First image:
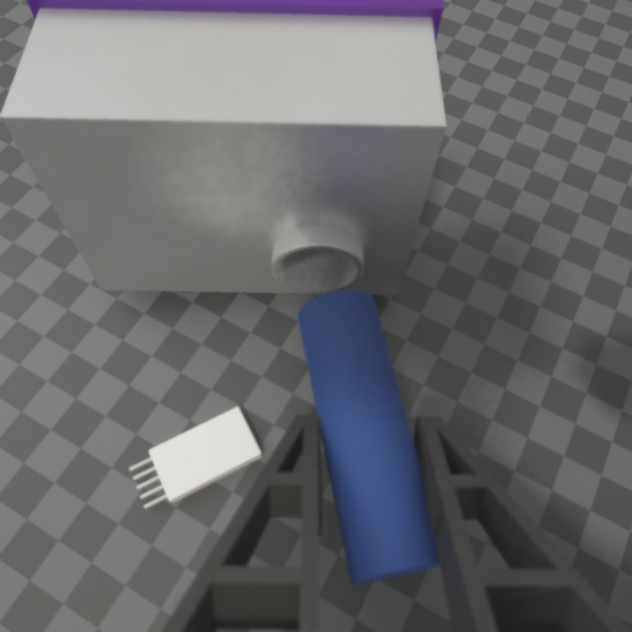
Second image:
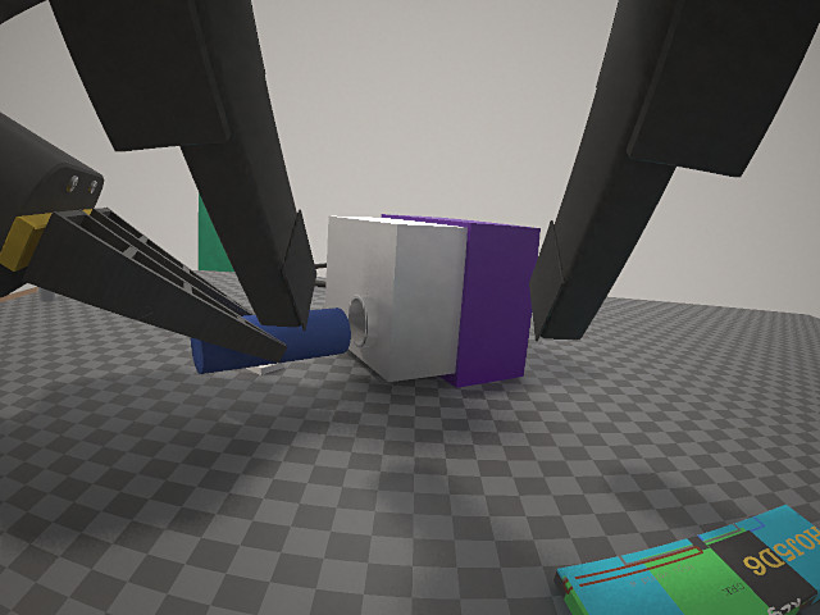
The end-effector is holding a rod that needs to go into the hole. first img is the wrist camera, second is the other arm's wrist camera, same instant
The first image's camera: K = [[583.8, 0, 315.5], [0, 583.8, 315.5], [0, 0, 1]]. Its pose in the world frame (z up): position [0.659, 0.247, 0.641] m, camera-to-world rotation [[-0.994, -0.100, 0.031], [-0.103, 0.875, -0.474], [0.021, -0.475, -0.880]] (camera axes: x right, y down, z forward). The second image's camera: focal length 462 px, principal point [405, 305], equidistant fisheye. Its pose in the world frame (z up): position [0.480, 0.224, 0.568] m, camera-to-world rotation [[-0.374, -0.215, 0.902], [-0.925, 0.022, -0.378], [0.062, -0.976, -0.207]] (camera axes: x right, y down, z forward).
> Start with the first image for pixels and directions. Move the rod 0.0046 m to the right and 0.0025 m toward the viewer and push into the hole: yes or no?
No. That move goes the wrong way. Swing the rod's tail end 11 deg to the left, pivoting on its leading end. Move the rod 0.0046 m to the left and 0.0025 m toward the viewer. Then slide it straight in.
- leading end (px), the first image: [336, 310]
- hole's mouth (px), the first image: [317, 271]
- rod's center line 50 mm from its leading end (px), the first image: [386, 523]
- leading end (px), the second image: [338, 330]
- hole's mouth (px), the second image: [356, 321]
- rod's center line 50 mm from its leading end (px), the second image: [221, 344]
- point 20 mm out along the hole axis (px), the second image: [311, 323]
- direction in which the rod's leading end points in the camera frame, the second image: [0.78, -0.07, 0.62]
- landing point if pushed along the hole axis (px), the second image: [360, 329]
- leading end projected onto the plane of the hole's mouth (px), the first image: [336, 276]
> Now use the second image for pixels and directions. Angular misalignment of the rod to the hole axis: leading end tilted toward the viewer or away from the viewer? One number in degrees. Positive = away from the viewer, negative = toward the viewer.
11
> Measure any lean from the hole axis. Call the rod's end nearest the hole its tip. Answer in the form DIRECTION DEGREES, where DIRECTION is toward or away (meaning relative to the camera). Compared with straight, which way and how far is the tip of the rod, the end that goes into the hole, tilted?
away 11
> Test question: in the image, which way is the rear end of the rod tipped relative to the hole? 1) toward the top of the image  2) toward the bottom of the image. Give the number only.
2
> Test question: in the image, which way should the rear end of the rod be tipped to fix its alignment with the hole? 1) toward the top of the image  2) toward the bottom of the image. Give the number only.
1
